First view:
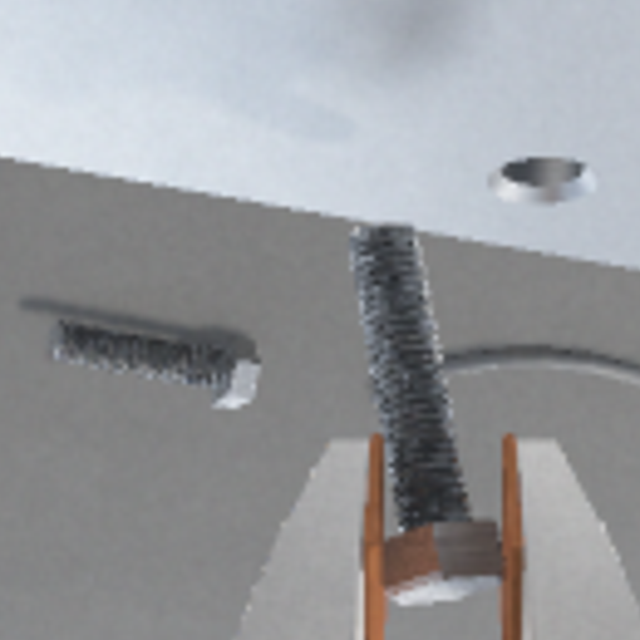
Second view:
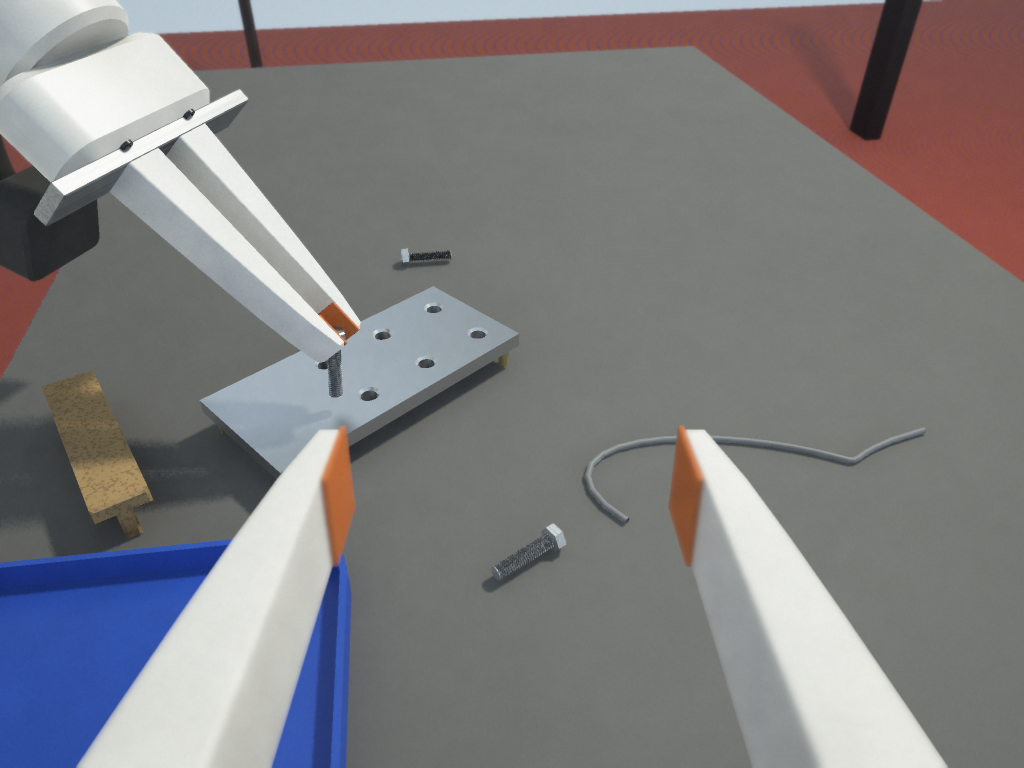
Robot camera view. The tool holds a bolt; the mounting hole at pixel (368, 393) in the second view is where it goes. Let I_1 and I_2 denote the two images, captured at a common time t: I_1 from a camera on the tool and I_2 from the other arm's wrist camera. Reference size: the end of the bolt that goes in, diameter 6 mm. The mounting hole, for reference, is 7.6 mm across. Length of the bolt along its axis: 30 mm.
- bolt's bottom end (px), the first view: [382, 234]
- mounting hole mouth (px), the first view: [542, 181]
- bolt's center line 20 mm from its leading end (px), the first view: [424, 464]
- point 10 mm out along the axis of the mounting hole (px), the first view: [545, 286]
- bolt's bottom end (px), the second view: [336, 394]
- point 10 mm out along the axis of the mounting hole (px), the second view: [366, 375]
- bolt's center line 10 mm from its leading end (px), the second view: [335, 374]
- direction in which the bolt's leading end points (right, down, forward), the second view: [-0.06, 0.88, 0.47]
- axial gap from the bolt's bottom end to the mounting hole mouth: 8 mm
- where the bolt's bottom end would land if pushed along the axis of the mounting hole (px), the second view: [338, 409]
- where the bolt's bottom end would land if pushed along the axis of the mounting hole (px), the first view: [383, 146]
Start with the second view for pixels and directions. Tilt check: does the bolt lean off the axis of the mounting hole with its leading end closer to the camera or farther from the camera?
closer
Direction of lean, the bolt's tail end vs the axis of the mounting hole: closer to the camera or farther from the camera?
farther
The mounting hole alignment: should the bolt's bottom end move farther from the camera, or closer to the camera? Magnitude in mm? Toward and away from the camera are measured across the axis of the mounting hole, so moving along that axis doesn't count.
7 mm farther
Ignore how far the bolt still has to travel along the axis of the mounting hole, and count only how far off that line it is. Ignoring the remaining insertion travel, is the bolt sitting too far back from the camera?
No.
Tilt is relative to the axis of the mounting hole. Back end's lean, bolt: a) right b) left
a
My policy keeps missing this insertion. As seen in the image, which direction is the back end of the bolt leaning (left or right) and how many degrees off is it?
Right, 6 degrees
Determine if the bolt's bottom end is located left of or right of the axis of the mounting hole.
left
